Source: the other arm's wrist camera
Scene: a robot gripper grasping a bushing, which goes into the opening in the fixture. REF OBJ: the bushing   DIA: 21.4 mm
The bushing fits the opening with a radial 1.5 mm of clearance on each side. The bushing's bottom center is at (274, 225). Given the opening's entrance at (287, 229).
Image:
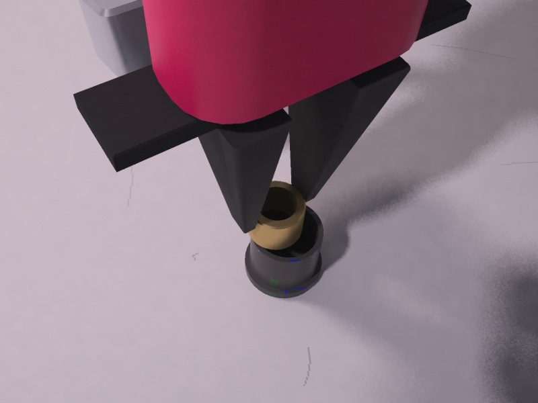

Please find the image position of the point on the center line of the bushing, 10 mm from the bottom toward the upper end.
(276, 211)

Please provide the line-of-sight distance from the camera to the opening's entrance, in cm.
22.9 cm

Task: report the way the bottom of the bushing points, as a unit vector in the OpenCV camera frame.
[-0.05, 0.57, 0.82]

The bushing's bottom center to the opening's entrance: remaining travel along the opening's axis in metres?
0.0020 m

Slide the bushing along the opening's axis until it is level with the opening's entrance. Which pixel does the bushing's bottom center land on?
(274, 228)

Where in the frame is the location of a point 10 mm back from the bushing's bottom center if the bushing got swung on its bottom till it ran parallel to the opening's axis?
(276, 211)

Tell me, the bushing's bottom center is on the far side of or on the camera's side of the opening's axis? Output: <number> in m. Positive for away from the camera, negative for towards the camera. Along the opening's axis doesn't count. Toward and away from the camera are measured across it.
0.0001
